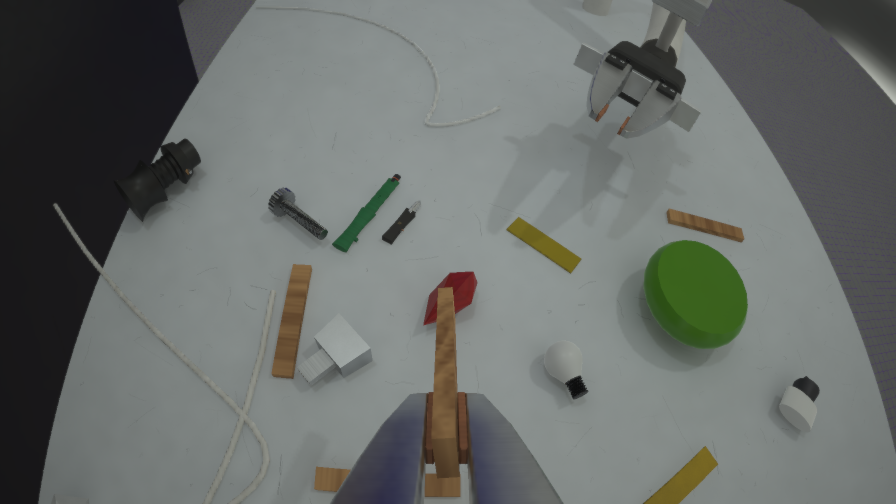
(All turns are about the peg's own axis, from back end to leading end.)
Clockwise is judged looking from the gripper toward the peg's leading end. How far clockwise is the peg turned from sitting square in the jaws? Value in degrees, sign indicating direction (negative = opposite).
-5
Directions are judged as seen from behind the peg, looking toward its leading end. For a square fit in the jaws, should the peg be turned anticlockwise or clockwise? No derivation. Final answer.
clockwise
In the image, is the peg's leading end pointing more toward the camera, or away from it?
away
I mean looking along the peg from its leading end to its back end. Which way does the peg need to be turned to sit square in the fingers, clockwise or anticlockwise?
anticlockwise
